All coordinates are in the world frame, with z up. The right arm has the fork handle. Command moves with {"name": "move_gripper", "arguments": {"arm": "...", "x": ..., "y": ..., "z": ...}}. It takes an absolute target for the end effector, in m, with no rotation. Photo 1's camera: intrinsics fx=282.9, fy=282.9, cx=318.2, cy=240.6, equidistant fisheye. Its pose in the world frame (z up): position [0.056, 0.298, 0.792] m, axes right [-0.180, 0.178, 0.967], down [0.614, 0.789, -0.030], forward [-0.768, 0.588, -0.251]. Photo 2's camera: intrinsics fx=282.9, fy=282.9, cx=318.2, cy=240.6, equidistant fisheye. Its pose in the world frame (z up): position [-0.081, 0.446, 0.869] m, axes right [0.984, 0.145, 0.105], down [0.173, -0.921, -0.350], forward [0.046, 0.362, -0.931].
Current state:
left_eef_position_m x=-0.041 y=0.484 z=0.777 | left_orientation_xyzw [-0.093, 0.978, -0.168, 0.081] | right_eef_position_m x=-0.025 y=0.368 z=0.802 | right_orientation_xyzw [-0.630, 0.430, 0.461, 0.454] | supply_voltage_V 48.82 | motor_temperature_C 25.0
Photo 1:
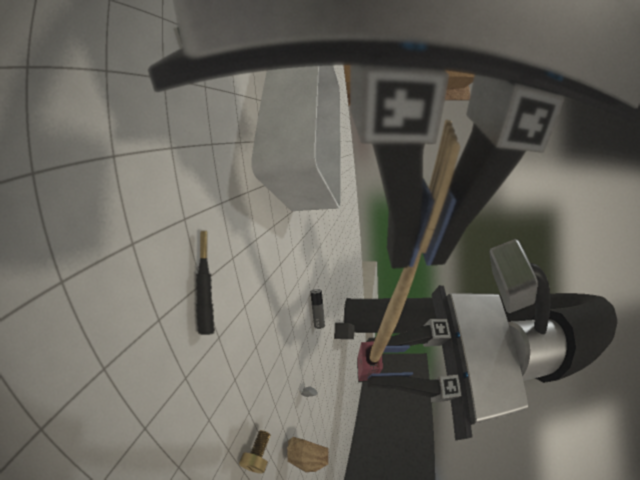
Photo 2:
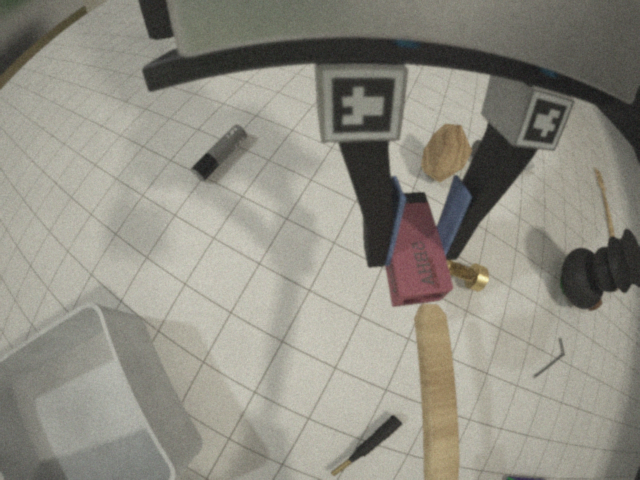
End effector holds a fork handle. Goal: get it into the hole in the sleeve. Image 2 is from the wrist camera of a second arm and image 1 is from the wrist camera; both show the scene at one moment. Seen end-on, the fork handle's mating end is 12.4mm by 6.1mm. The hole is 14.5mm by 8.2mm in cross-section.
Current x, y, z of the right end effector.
x=-0.025 y=0.368 z=0.802
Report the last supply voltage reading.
48.82 V
